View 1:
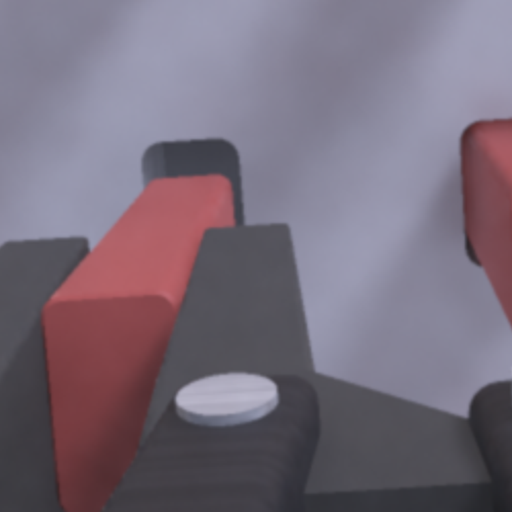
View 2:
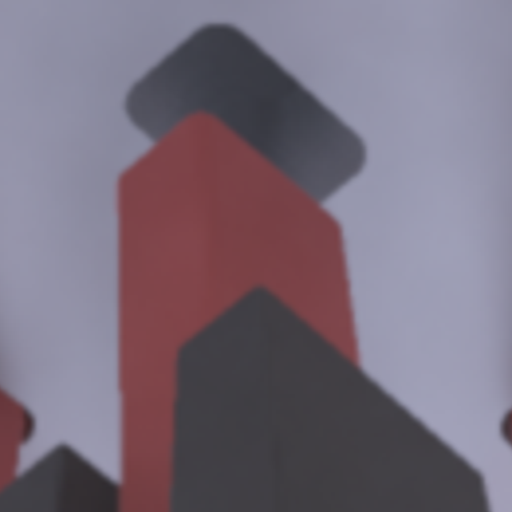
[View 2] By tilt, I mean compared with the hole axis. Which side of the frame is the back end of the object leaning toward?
Right

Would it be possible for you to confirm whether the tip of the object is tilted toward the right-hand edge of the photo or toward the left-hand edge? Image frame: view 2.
It is tilted toward the left-hand edge.

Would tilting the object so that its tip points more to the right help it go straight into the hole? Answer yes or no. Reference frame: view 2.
yes

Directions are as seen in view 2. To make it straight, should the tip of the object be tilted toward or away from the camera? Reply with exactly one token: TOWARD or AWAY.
AWAY

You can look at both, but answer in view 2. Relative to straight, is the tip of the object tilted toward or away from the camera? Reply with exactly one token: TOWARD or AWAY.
TOWARD

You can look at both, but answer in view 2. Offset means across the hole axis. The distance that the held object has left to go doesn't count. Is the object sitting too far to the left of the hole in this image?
Yes
